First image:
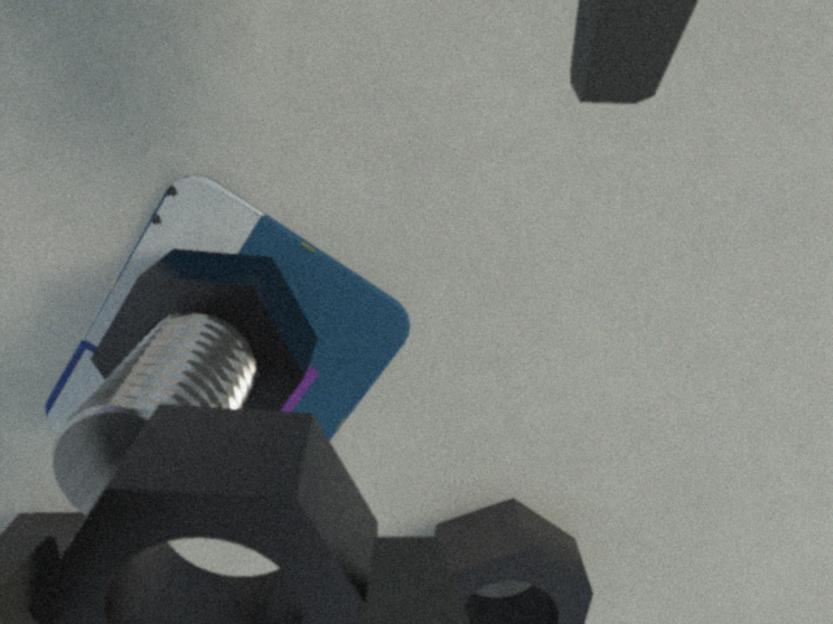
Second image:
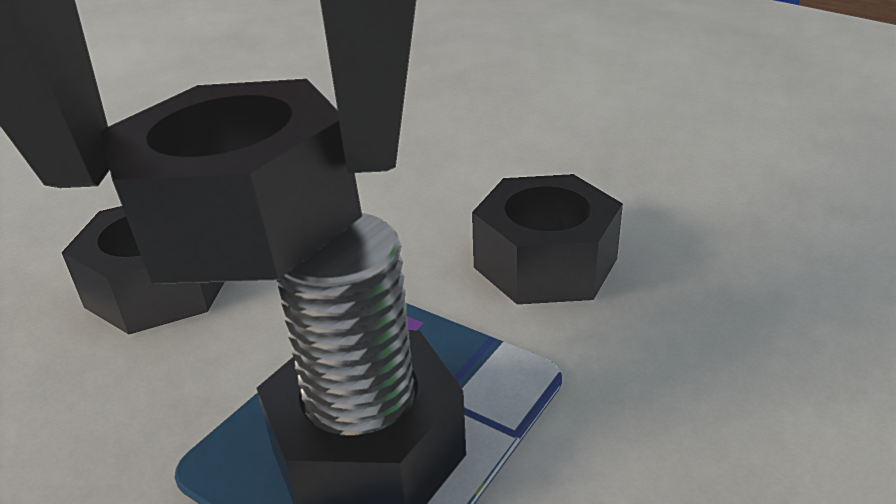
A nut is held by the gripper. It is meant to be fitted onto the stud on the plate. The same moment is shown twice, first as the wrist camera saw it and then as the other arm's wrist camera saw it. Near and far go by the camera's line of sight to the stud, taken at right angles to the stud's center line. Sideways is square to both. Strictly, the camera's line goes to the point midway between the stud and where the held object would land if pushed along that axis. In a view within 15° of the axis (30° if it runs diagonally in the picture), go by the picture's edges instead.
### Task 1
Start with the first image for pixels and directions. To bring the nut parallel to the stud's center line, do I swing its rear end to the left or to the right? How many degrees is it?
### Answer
left, 2.5°
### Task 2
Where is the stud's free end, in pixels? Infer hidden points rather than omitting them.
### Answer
(124, 473)
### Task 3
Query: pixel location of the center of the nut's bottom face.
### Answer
(237, 513)
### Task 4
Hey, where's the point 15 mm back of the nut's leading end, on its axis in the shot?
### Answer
(209, 602)
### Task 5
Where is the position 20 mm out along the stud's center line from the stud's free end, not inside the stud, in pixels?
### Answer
(43, 588)
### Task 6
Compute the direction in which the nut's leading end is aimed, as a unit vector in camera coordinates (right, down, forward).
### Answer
[-0.04, -0.37, 0.93]
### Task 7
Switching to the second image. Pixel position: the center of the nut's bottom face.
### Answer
(247, 222)
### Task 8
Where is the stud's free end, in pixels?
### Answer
(336, 242)
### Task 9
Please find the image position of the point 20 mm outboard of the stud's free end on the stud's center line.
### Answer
(317, 122)
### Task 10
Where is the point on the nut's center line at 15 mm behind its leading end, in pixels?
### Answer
(223, 136)
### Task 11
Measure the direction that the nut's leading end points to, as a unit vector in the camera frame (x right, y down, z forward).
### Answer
[0.09, 0.82, 0.56]
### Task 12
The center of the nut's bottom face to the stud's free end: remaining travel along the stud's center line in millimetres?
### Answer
1.0 mm
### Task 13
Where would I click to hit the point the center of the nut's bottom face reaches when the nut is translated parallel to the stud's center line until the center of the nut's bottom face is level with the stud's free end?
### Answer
(249, 227)
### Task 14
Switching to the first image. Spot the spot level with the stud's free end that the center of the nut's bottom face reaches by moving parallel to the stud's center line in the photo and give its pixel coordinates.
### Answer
(239, 509)
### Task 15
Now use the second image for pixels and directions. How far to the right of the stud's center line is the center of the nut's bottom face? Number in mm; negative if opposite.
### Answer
-12.6
